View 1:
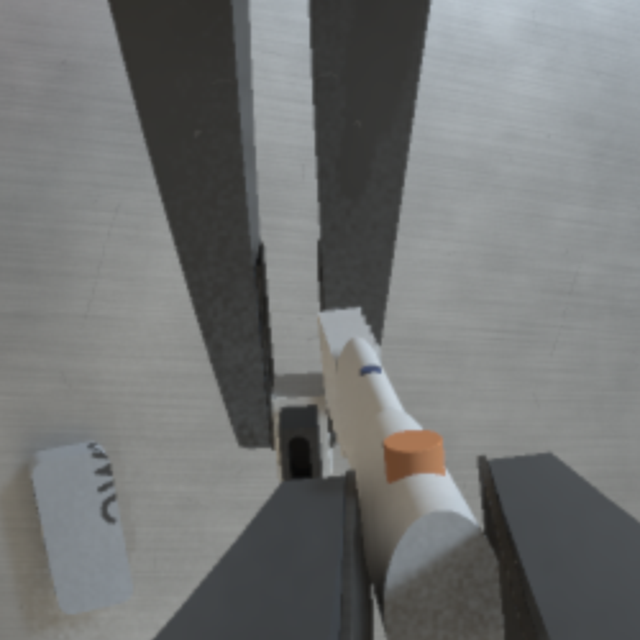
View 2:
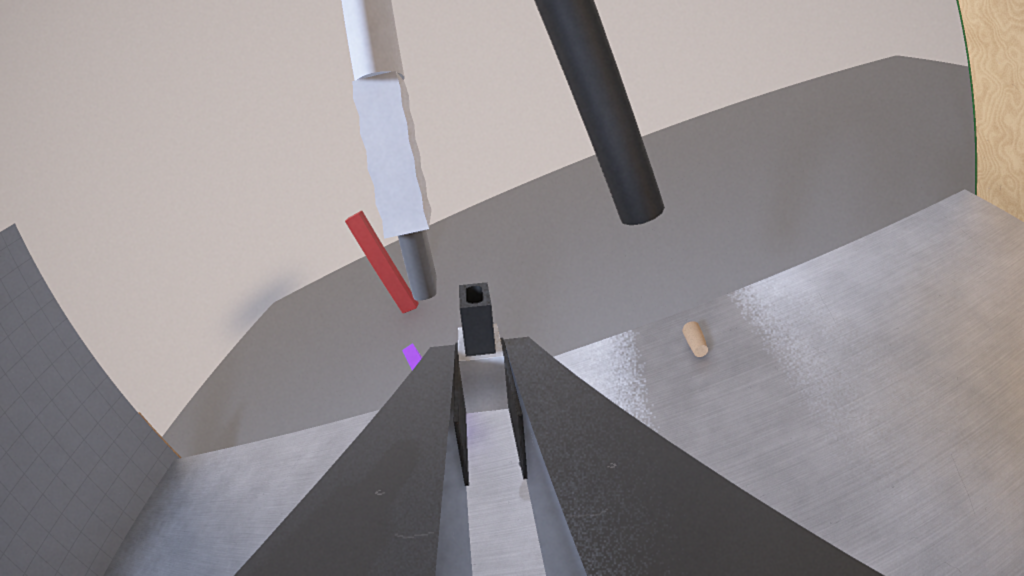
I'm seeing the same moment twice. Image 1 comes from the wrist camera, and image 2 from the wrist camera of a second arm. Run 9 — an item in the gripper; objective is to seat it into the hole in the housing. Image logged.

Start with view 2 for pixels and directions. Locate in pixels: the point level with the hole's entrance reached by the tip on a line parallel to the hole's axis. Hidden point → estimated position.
(436, 355)
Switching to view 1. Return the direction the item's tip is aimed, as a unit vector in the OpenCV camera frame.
[-0.23, -0.26, 0.94]
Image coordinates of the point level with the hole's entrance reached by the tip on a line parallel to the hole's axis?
(334, 317)
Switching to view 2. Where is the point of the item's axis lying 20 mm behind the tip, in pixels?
(396, 161)
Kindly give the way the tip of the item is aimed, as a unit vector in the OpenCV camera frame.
[0.16, 0.91, 0.37]
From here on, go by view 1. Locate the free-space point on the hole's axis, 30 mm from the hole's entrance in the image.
(296, 542)
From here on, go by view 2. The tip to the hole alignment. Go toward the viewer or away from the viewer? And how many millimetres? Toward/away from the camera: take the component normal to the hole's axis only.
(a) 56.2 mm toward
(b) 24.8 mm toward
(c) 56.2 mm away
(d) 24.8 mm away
d
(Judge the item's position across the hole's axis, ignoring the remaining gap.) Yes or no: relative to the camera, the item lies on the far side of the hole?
No
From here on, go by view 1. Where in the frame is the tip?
(335, 338)
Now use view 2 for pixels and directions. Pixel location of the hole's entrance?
(474, 294)
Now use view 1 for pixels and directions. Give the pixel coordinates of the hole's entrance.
(300, 464)
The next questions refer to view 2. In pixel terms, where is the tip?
(425, 288)
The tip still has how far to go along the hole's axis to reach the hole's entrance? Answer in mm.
12.2 mm
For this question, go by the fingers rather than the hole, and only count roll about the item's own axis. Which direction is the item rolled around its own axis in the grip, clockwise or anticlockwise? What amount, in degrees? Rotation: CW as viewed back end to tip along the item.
2 degrees clockwise
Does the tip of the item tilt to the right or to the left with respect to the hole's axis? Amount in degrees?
6 degrees right
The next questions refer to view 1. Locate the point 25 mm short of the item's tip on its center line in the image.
(355, 389)
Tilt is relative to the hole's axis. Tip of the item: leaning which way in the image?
Left
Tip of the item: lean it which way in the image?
Right
